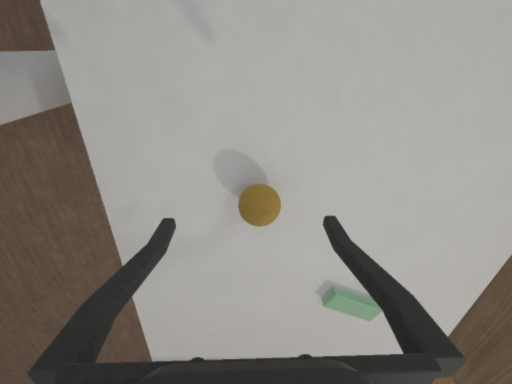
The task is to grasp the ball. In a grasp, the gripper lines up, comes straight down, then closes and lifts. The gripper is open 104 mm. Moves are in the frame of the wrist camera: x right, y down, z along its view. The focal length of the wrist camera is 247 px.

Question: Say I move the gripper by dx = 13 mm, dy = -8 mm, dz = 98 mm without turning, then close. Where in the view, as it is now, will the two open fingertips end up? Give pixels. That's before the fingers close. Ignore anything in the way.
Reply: [216, 205] and [310, 203]

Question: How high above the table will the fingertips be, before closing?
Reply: 19 mm

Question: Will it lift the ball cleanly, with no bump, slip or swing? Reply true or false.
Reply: true
